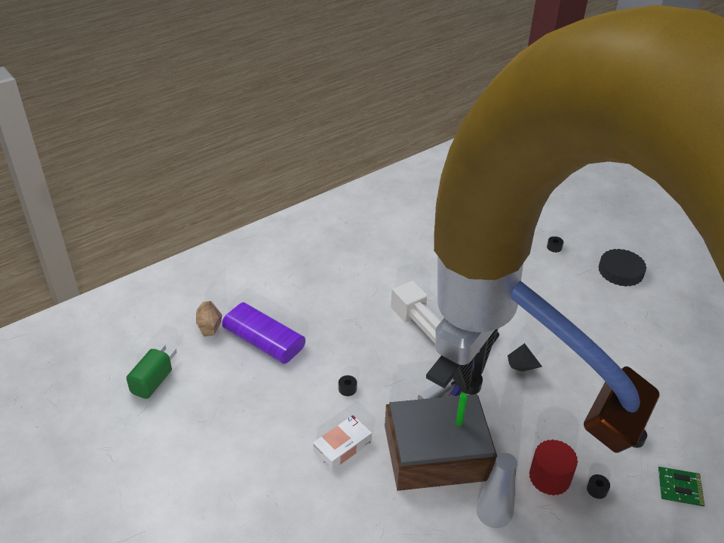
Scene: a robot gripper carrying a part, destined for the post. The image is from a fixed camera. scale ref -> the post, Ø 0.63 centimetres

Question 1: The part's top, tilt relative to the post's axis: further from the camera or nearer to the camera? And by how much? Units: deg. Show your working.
If it were straight, the part would be seen about 41° from end-on
It's seen about 38° from end-on
Its top leans 41 - 38 = 3° nearer to the camera, so its leading end points further from the camera
So: nearer, 3°

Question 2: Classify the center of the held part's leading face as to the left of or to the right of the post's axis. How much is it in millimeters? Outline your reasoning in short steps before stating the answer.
Leading end at (470, 386), post at (463, 395)
Gap along the axis ≈ 13.0 mm
Pushed straight on, it lands at (468, 395)
Its miss has a component of 5.0 px to the right
Scale that way ≈ 1.18 px/mm
Offset = 5.0 / 1.18 = 4.2 mm
So: right, 4.2 mm

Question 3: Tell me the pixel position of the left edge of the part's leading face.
(459, 384)

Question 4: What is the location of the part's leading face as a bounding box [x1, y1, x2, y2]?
[459, 377, 481, 394]

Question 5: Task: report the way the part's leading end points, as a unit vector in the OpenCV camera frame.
[-0.02, 0.71, 0.70]

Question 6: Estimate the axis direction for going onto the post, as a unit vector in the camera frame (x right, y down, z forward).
[-0.02, 0.75, 0.67]

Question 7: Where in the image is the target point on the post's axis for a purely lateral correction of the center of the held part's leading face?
(465, 385)
